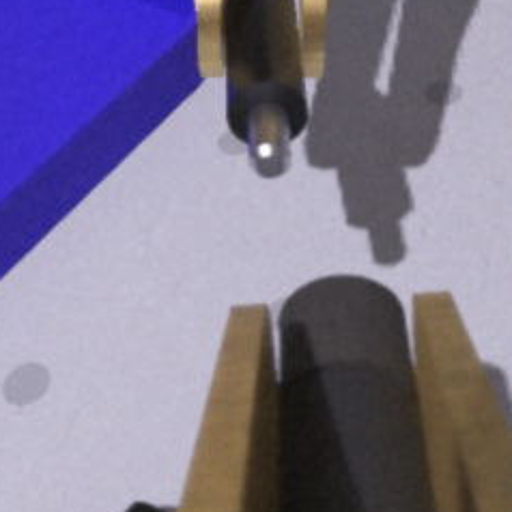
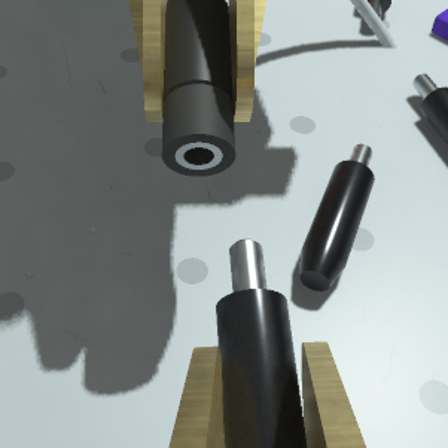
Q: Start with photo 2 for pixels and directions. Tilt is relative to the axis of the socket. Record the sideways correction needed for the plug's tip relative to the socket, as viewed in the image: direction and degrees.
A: Right, 2°
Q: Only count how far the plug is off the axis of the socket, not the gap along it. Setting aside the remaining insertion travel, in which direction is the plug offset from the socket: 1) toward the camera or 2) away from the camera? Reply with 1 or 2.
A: 1
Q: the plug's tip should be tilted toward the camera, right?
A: yes
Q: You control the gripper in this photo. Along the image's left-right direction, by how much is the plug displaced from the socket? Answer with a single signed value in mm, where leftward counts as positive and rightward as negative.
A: -8 mm
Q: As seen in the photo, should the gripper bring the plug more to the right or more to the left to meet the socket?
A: It should bring it more to the left.
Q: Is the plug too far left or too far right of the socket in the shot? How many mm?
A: Right, 8 mm
